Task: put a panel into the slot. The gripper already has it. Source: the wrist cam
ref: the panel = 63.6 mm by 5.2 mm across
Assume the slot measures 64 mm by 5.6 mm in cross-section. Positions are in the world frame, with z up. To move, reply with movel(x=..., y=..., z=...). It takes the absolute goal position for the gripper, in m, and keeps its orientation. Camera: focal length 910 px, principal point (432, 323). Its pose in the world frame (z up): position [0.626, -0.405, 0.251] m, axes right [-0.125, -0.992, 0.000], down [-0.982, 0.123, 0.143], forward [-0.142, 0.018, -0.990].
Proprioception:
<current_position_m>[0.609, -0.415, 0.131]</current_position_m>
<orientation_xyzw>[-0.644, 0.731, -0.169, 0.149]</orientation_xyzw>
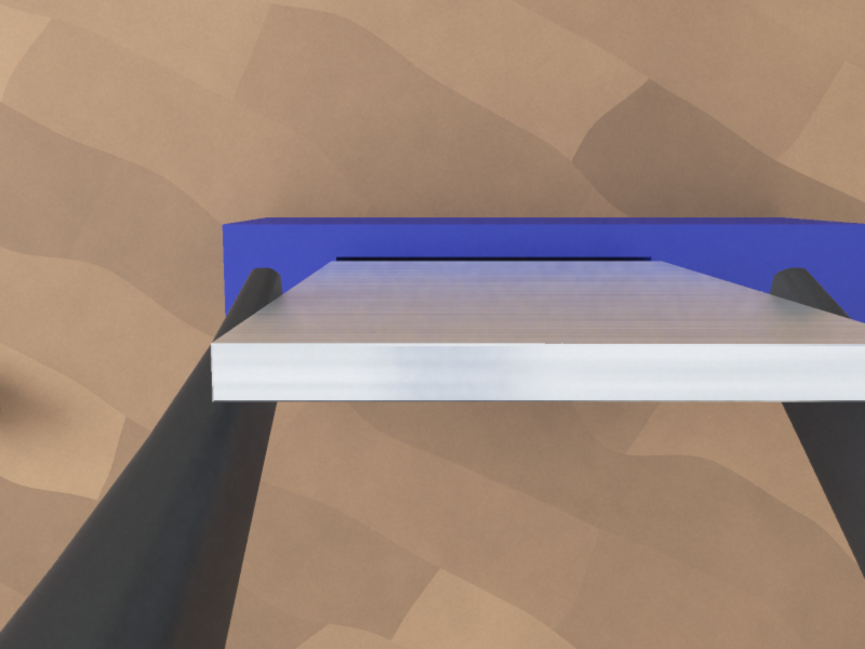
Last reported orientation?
[-0.644, 0.731, -0.169, 0.149]

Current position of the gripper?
[0.609, -0.415, 0.131]
